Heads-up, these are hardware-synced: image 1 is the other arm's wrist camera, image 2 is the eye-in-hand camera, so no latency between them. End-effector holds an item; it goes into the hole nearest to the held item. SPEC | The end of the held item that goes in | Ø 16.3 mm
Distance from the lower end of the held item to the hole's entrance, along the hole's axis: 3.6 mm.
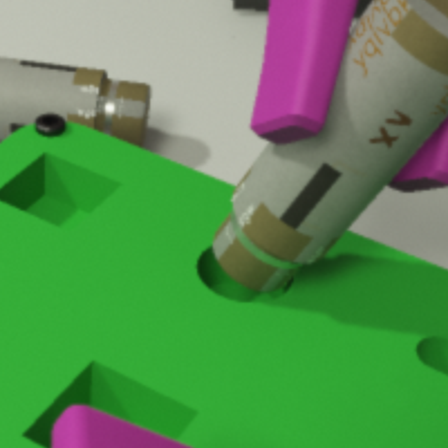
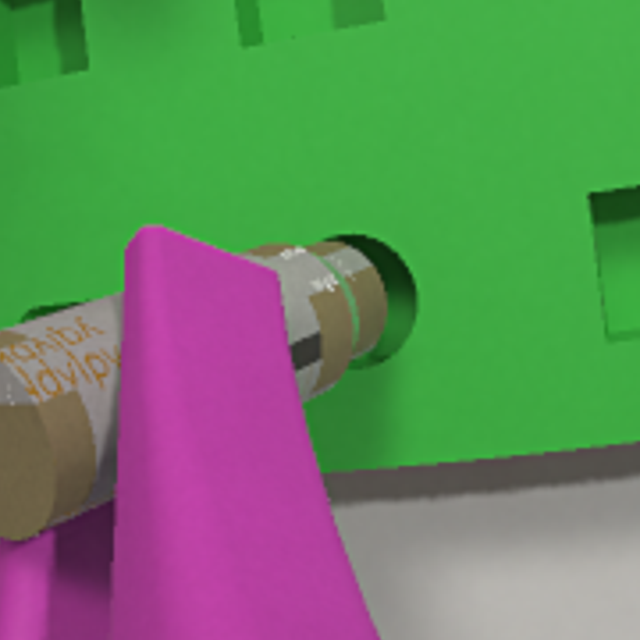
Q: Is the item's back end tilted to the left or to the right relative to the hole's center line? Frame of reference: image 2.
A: Left

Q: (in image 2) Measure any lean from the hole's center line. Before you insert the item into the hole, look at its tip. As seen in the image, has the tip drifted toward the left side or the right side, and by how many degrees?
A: The right side, 20 degrees

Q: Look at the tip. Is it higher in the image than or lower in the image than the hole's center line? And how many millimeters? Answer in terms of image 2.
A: 1 mm higher

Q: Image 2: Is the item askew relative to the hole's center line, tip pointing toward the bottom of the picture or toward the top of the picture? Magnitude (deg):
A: 10° up
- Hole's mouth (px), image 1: (245, 270)
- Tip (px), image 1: (249, 259)
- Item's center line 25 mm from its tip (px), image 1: (323, 167)
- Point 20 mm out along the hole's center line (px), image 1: (260, 184)
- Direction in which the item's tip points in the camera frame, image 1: [-0.41, 0.59, 0.69]
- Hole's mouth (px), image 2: (350, 302)
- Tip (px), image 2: (338, 299)
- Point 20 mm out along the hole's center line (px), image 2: (311, 317)
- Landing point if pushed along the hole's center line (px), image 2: (344, 296)
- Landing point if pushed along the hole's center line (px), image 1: (246, 274)
